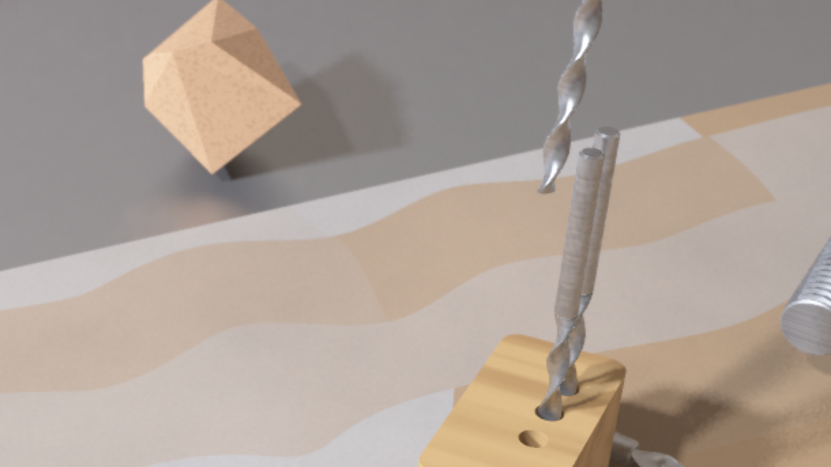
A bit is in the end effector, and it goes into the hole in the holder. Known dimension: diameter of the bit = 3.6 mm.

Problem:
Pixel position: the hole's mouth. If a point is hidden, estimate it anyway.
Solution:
[533, 438]
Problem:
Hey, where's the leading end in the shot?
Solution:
[546, 190]
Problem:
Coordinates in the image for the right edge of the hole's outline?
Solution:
[548, 441]
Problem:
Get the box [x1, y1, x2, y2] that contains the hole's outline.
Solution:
[518, 430, 548, 447]
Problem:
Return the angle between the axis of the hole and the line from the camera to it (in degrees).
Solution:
55°
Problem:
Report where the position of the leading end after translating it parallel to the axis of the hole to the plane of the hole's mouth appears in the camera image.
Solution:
[509, 439]
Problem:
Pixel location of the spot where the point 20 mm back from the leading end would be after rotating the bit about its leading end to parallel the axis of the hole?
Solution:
[566, 56]
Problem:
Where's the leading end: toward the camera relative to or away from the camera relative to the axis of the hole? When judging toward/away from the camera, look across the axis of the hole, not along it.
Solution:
Toward
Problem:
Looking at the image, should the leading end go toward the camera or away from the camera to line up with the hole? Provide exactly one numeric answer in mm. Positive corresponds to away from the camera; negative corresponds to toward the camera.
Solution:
1.2
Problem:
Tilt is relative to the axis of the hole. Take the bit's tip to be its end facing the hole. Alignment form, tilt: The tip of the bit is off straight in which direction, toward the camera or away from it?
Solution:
The tip is off straight by 6° toward the camera.
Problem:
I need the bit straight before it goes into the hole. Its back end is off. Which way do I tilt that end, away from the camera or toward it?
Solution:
Toward the camera.
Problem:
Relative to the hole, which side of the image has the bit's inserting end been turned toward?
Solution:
Left
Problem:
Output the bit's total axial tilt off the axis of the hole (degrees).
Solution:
8°
